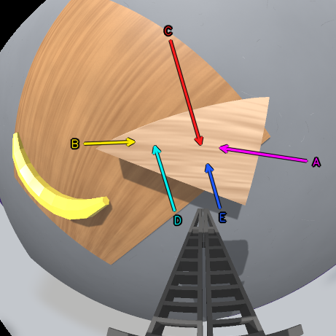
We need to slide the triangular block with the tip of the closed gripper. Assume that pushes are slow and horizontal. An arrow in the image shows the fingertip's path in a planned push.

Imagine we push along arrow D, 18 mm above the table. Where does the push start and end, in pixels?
From [174, 210] to [154, 146]

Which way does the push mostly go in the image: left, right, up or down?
up

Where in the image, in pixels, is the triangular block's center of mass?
[200, 144]

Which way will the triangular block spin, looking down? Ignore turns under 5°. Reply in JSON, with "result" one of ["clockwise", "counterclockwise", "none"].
{"result": "clockwise"}
